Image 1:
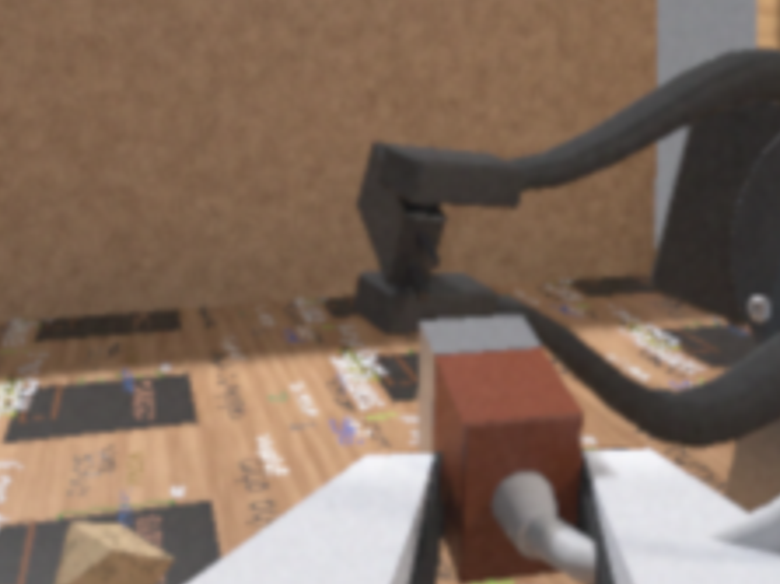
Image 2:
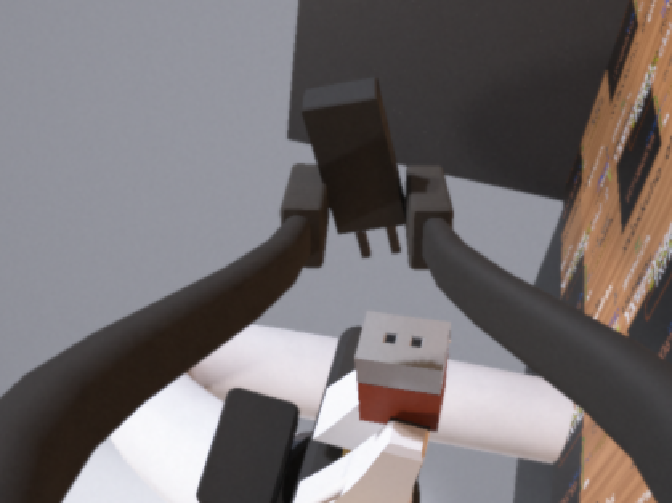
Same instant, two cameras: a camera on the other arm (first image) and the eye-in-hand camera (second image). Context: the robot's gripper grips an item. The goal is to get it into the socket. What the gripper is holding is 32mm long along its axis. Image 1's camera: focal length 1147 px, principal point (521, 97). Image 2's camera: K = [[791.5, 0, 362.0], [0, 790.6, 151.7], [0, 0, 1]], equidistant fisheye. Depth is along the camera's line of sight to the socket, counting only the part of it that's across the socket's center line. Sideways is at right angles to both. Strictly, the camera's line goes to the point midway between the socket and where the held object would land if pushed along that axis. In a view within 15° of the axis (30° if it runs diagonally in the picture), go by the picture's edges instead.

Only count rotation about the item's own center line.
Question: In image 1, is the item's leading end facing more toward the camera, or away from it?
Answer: Toward
